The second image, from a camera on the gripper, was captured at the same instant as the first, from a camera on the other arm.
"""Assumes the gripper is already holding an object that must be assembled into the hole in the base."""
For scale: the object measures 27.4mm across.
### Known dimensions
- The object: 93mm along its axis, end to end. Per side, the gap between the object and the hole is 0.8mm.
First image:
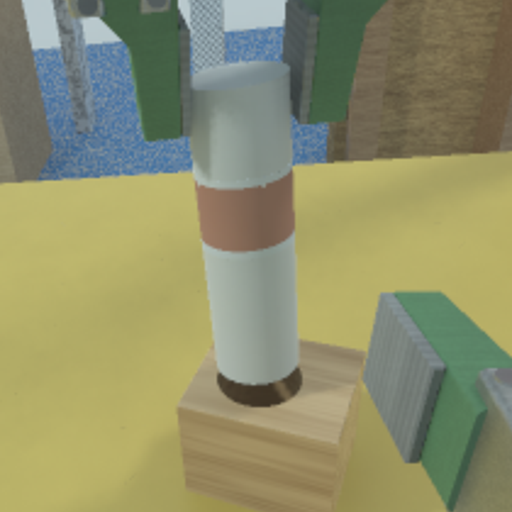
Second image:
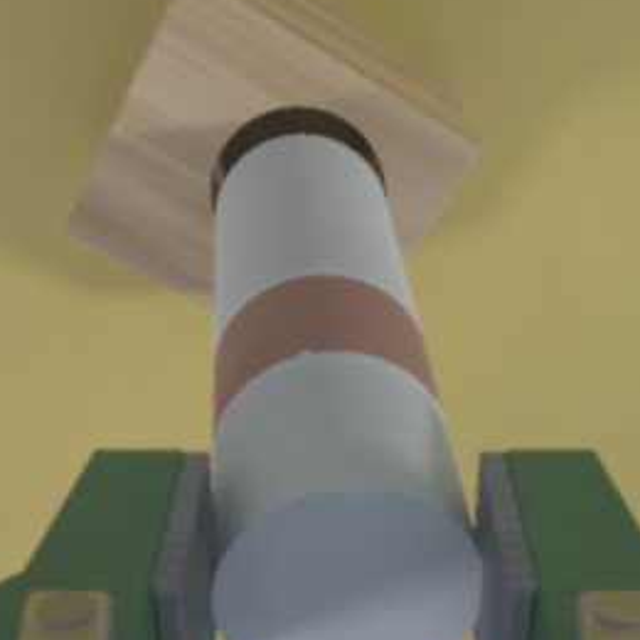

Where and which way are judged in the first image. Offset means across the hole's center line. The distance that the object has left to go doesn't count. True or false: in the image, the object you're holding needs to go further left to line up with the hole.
False

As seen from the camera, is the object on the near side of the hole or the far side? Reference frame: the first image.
far

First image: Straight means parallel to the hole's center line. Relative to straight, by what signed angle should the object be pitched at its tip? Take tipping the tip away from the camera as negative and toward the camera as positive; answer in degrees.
-3°

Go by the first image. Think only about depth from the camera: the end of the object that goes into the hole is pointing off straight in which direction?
Toward the camera

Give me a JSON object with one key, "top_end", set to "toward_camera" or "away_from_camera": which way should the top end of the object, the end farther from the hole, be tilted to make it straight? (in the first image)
{"top_end": "toward_camera"}

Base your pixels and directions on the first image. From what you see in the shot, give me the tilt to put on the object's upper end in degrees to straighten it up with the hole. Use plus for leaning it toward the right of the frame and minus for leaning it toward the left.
3°

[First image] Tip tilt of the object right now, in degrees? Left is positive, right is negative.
-3°
